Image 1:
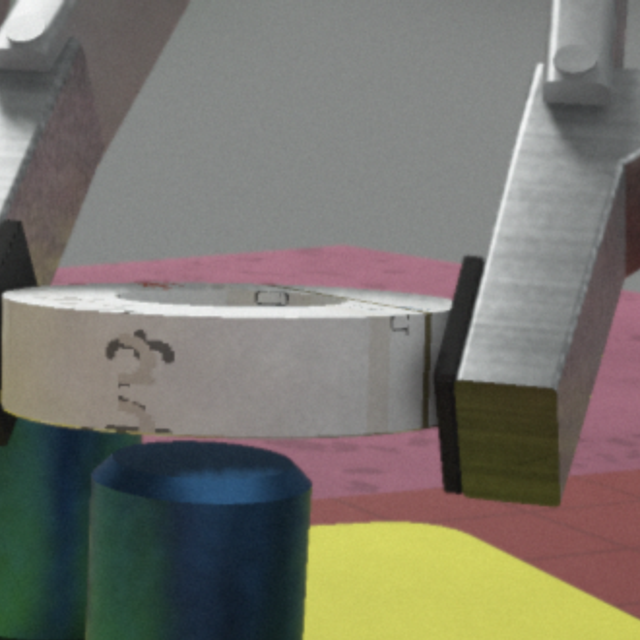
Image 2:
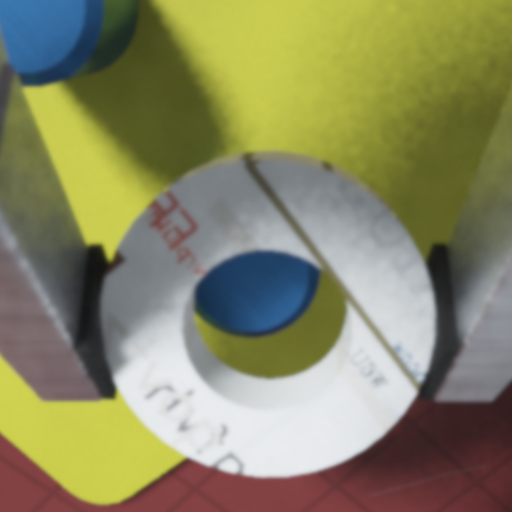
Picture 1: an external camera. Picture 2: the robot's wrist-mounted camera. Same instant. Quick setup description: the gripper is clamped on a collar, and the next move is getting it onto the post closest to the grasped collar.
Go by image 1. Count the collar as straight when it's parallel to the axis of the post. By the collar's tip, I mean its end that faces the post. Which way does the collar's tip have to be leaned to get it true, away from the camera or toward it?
Away

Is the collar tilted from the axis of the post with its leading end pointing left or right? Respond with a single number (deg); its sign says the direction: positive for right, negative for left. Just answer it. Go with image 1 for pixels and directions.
1.4

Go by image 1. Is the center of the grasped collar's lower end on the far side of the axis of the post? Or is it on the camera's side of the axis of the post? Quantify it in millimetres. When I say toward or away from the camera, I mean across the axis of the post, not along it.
3.8 mm to the camera's side

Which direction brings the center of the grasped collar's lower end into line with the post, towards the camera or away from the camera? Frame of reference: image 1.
away

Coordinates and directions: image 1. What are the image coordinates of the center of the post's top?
(202, 459)

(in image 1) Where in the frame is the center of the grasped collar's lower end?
(228, 409)

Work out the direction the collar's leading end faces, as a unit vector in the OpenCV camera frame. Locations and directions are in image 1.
[-0.02, 0.99, 0.14]

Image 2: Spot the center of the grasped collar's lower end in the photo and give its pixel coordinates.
(270, 309)

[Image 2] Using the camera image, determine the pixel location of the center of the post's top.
(249, 276)

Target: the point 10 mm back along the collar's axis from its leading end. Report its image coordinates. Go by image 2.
(267, 331)

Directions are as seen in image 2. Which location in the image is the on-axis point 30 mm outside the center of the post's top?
(243, 358)

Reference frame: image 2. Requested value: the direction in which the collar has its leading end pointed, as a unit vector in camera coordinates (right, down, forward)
[0.03, -0.43, 0.90]

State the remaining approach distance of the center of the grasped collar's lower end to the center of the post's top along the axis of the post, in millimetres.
6.1 mm

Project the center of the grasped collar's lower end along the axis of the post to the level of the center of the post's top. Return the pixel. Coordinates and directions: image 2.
(269, 295)

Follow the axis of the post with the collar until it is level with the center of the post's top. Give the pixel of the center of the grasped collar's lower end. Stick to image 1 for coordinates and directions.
(225, 468)

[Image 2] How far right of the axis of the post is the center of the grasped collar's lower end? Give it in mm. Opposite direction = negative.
3.4
